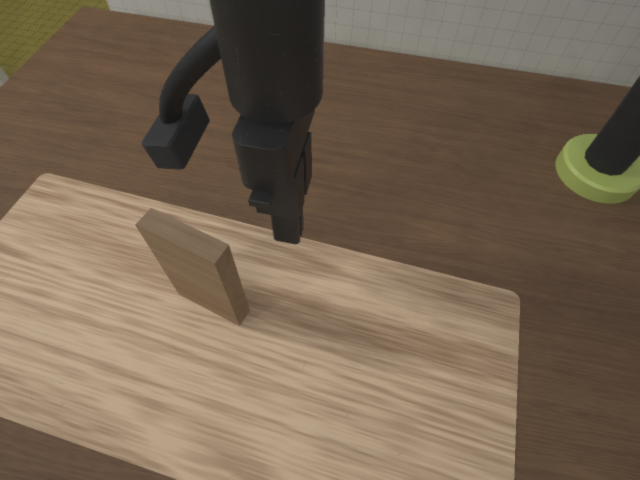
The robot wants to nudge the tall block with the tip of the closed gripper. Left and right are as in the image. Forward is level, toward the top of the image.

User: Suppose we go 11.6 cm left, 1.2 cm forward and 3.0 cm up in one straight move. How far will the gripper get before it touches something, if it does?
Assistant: All the way
